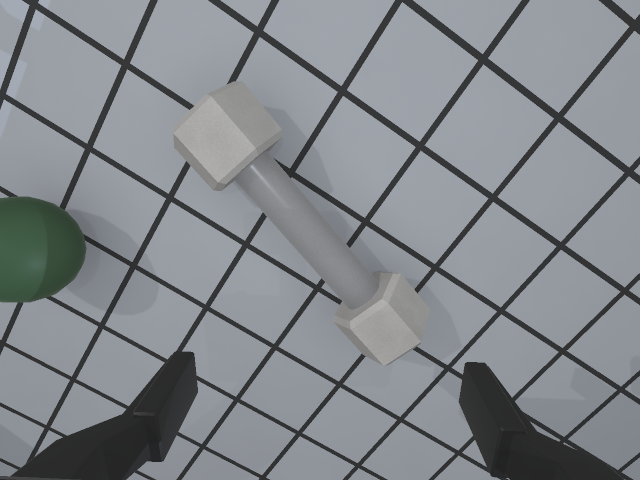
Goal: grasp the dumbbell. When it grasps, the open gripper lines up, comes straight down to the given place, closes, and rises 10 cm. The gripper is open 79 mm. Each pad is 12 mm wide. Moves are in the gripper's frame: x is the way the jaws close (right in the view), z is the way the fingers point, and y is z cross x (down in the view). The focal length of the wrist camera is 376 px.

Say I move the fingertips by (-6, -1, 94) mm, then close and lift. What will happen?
The fingers miss it, and close on air.

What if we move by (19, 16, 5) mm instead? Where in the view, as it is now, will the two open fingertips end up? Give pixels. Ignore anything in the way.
(264, 407) and (510, 417)

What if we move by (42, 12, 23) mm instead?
(335, 363) and (554, 371)

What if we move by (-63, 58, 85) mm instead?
(147, 358) and (285, 363)

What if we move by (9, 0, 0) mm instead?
(225, 372) and (491, 382)

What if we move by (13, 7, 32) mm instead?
(261, 334) and (467, 341)

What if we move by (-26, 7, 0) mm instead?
(114, 389) and (369, 399)
